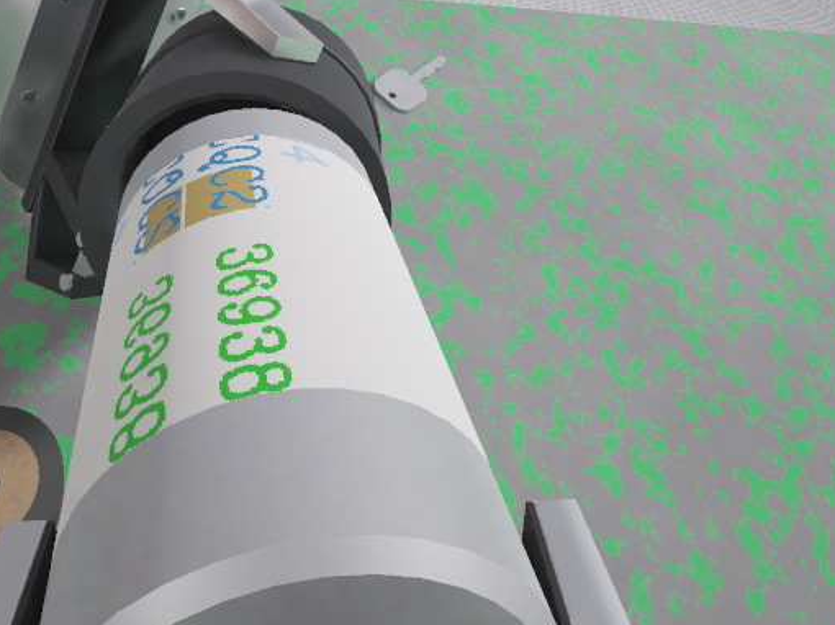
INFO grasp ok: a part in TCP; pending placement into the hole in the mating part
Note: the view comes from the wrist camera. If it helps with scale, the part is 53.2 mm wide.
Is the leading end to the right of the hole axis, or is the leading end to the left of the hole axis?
right
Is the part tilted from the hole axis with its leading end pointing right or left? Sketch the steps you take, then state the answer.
Leading end at x=249, y=220
50 mm back along its center line: x=269, y=403
If it were straight, that would be at x=223, y=383
The difference has a component of 50.0 px right
At about 6.79 px/mm, that's 50.0 / 6.79 = 7.4 mm
Its back end leans asin(7.4 / 50) = 9° that way, so its leading end points left
Answer: left
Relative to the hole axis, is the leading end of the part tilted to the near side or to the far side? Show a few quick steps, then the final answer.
If it were straight, the part would be seen about 28° from end-on
It's seen about 32° from end-on
Its back end leans 32 - 28 = 4° to the far side, so its leading end points to the near side
Answer: near side
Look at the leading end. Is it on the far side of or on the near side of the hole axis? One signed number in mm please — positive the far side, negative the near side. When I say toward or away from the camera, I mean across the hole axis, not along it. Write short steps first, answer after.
Leading end at x=249, y=220, hole at x=235, y=220
Gap along the axis ≈ 11.4 mm
Pushed straight in, it lands at x=253, y=195
Its miss has a component of 27.4 px to the near side
Scale that way ≈ 4.03 px/mm
Offset = 27.4 / 4.03 = 6.8 mm
Answer: -6.8
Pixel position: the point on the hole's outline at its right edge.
x=358, y=240
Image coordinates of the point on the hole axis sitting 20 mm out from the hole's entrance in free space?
x=226, y=268
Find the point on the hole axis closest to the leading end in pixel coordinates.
x=230, y=246
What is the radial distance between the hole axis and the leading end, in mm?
7.4 mm
